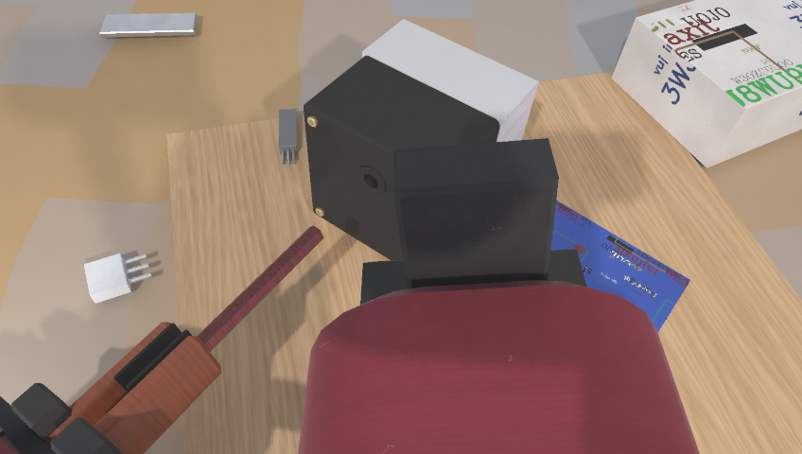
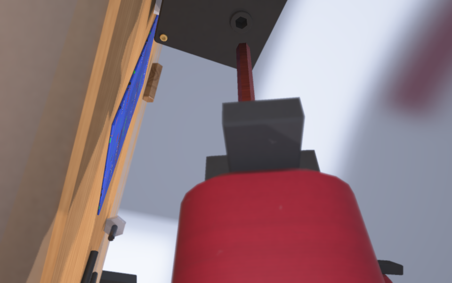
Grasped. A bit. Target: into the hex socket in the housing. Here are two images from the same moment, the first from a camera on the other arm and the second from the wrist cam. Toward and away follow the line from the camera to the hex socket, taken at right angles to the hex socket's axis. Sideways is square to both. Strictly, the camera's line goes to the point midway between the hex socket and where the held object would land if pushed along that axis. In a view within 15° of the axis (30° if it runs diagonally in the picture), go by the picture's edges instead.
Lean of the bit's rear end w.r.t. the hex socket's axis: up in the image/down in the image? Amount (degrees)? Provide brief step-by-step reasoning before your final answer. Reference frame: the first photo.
Tip at (317, 232)
50 mm back along its center line: (210, 336)
If it were straight, that would be at (210, 336)
The difference has a component of 0.0 px up in the image
At about 3.3 px/mm, that's 0.0 / 3.3 = 0.0 mm
Its rear end leans asin(0.0 / 50) = 0° that way
Final answer: 0°
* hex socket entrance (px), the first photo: (370, 181)
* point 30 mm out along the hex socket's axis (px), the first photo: (318, 232)
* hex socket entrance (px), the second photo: (241, 22)
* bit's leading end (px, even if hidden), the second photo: (242, 48)
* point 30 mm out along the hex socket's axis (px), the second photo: (243, 49)
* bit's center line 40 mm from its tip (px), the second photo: (246, 97)
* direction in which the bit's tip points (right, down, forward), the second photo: [0.00, -0.71, 0.70]
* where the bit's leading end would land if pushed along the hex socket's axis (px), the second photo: (241, 21)
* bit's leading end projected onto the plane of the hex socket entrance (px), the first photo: (369, 181)
